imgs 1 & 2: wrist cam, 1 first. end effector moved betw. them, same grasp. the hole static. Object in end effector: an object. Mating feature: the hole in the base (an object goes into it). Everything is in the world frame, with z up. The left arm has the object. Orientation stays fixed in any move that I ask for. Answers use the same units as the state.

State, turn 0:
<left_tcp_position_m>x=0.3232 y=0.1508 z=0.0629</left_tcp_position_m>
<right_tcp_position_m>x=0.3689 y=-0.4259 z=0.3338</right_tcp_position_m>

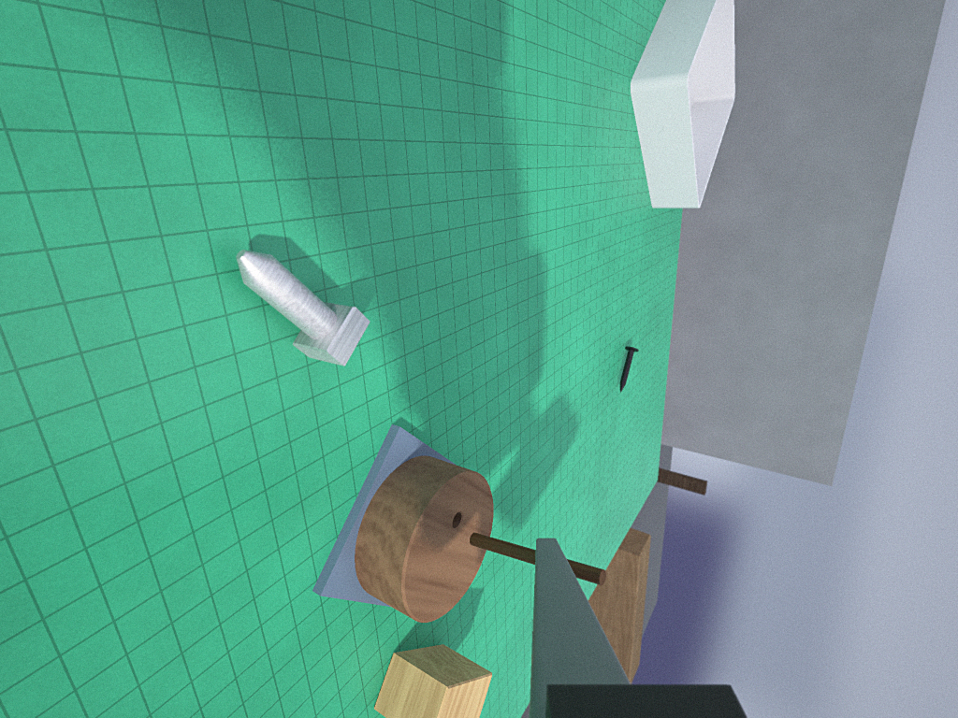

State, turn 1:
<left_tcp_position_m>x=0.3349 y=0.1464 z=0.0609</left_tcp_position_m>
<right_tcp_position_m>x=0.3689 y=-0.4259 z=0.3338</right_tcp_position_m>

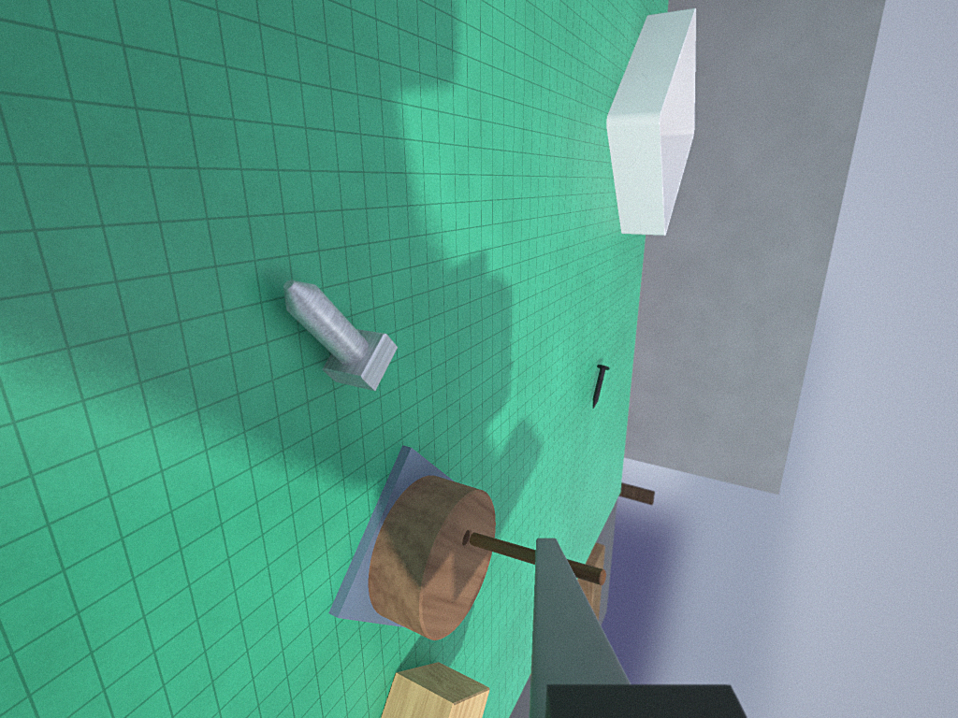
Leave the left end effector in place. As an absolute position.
x=0.3349 y=0.1464 z=0.0609
